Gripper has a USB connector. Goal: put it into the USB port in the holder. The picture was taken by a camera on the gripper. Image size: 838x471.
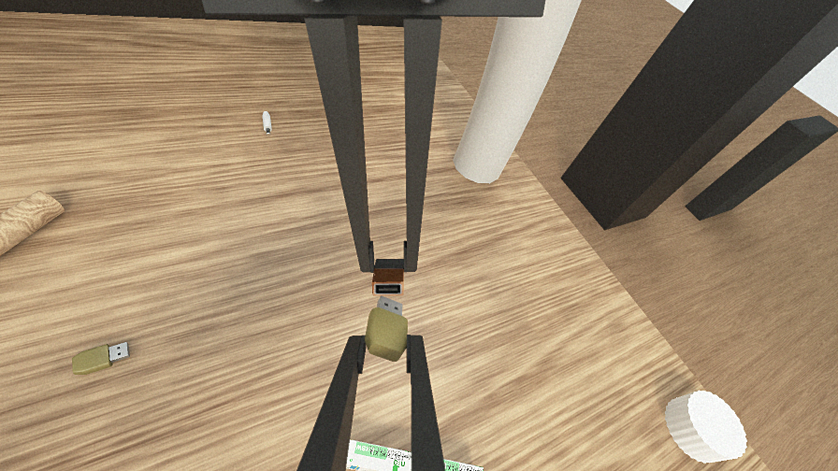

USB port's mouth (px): (387, 289)
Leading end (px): (390, 302)
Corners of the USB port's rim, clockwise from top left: (375, 284), (400, 284), (400, 293), (375, 293)
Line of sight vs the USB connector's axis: 37°
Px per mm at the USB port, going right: 2.0
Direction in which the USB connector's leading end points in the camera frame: [0.00, -0.45, 0.89]
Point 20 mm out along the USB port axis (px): (385, 313)
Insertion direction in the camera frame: [-0.02, -0.43, 0.90]
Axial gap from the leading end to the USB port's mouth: 6 mm
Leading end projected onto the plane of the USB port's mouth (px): (390, 295)
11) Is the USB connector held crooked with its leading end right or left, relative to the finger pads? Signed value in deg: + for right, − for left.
1
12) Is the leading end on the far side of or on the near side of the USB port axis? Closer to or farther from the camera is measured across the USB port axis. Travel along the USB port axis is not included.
Far side
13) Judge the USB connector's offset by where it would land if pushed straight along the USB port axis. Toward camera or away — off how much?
4 mm away from the camera.
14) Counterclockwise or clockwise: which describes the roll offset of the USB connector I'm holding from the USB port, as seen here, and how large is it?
Clockwise, 25°.
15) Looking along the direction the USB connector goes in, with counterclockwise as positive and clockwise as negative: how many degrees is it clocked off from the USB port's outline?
-25°
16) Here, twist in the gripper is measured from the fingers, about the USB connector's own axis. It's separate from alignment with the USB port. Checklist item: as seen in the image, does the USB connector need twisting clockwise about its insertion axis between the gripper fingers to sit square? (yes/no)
No
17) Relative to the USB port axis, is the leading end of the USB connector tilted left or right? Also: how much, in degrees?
1° right
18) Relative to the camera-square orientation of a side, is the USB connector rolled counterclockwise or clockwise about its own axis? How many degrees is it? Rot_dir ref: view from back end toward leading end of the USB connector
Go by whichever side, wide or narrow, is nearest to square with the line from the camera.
19° clockwise
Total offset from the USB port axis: 4 mm
